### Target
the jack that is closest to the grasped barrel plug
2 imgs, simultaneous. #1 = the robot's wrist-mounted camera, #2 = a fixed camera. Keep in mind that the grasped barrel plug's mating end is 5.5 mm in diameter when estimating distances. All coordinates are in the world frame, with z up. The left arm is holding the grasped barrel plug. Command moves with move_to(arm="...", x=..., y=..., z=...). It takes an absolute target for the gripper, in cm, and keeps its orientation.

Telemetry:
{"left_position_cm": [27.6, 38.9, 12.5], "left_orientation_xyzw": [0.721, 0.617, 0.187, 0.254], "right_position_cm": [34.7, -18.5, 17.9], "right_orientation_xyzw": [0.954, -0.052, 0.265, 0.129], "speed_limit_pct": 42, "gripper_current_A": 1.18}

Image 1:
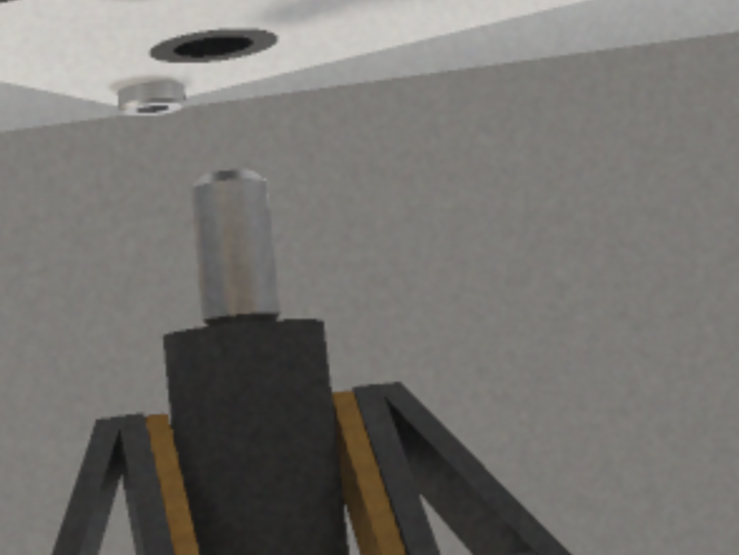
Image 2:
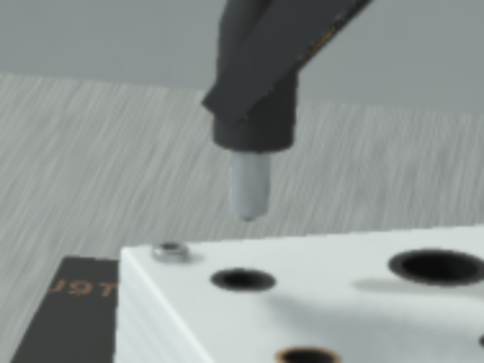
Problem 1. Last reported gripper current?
1.18 A

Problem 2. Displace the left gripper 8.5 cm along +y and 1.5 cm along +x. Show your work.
Now at [27.6, 38.9, 12.5]
Move by [1.5, 8.5, 0.0]
x: 27.6 + 1.5 = 29.1
y: 38.9 + 8.5 = 47.4
z: 12.5 + 0.0 = 12.5
=> move_to(arm="left", x=29.1, y=47.4, z=12.5)
